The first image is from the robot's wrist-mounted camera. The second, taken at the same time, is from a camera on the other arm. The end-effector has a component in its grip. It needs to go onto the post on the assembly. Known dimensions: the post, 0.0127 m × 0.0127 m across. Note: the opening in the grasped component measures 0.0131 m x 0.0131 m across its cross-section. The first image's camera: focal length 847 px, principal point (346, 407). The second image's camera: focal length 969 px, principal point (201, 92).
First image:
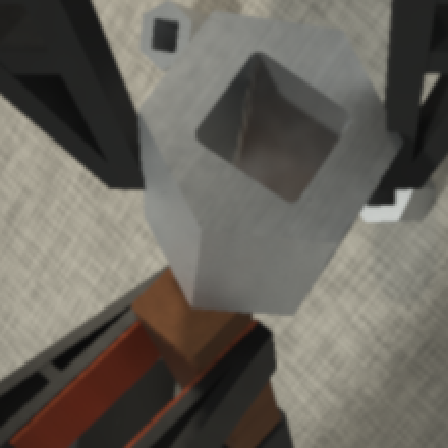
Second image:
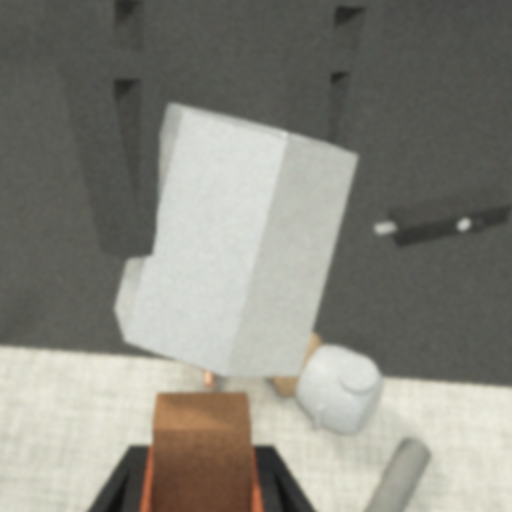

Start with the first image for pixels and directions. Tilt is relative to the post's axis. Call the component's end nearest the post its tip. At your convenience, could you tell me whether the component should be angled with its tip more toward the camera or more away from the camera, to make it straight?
Toward
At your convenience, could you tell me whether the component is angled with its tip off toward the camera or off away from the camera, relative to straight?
Away
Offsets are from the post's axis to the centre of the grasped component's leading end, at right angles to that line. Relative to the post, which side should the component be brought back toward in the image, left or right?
Left
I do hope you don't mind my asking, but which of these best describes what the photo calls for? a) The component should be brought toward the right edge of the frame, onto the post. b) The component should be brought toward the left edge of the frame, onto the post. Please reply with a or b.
b
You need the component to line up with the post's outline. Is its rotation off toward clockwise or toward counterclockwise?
It's off toward counterclockwise.
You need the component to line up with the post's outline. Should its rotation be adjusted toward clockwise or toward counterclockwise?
It should be adjusted toward clockwise.
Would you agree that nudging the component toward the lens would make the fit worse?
No
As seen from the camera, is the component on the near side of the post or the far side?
far
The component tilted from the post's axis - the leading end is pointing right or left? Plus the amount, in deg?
9 degrees left
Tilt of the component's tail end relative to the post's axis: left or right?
right
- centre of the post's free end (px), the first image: (189, 302)
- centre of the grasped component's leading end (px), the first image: (246, 228)
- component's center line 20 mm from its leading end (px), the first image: (262, 171)
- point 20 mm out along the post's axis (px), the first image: (161, 237)
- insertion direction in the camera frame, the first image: [0.00, 0.29, 0.96]
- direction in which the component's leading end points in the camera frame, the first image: [-0.21, 0.15, 0.97]
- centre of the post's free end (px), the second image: (201, 409)
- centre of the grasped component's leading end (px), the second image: (203, 342)
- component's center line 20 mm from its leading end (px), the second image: (238, 208)
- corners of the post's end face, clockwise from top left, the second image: (155, 391), (247, 391), (252, 428), (150, 428)
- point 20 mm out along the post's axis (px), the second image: (201, 258)
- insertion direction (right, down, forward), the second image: [0.00, 1.00, 0.06]
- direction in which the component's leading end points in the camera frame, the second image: [-0.25, 0.97, 0.02]
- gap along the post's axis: 4.8 mm
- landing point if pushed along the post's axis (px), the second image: (203, 375)
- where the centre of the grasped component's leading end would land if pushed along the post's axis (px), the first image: (250, 244)
